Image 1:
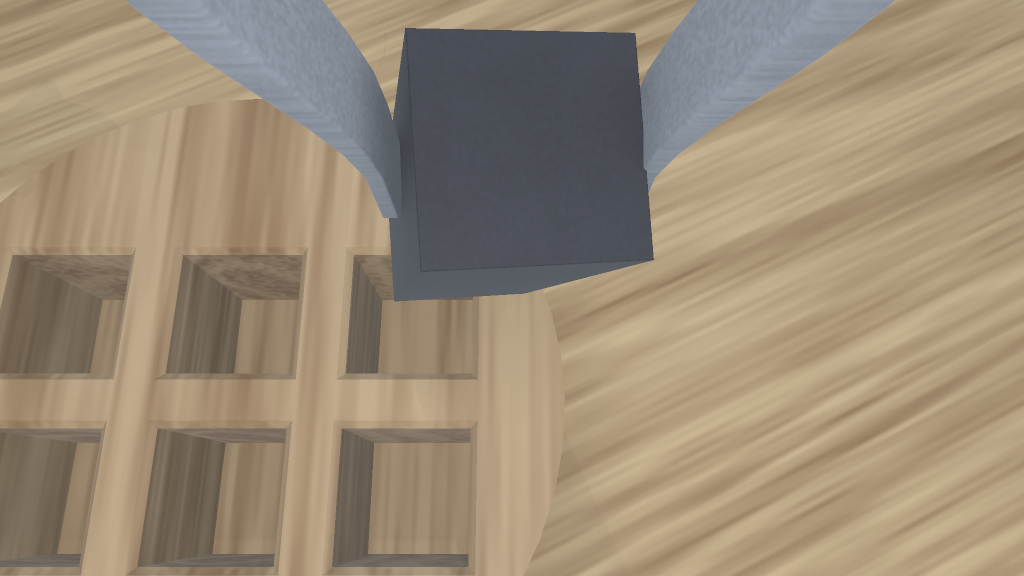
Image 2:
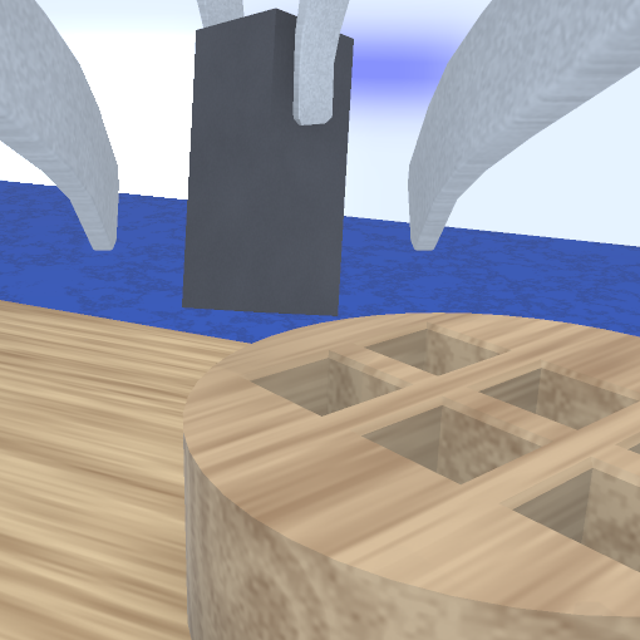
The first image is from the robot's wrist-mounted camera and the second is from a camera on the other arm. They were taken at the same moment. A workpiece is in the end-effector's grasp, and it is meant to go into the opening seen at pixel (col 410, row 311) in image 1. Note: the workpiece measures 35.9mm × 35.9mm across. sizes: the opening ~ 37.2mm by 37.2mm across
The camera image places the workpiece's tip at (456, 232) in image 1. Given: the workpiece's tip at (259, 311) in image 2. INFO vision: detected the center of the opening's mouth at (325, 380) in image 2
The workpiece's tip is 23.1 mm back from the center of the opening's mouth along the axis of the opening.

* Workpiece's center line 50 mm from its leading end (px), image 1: (487, 197)
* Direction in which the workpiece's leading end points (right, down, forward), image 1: [-0.21, 0.07, 0.98]
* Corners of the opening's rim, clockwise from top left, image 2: (247, 376), (328, 352), (405, 384), (322, 412)
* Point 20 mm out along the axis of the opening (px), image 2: (327, 323)
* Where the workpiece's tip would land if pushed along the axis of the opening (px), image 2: (259, 377)
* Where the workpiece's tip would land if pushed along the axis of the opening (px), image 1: (461, 260)

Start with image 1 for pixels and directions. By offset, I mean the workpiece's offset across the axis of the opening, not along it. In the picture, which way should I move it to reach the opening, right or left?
left

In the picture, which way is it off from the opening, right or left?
right

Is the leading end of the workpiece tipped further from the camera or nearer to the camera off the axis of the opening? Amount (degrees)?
Further, 16°

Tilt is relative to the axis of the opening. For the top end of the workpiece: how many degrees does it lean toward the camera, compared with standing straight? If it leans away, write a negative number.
+16°

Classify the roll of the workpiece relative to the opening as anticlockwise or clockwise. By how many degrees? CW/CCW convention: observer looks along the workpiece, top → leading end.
Anticlockwise, 5°

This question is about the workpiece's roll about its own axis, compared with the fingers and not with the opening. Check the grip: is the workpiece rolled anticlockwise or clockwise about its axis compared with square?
Anticlockwise

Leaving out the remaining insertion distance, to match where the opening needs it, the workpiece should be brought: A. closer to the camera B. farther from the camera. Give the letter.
A

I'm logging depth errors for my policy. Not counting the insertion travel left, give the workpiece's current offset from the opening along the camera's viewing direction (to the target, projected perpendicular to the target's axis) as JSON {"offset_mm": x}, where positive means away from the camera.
{"offset_mm": 10}

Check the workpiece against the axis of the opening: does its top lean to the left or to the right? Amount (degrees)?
Right, 7°

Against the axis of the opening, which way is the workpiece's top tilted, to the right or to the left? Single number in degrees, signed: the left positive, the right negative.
-7
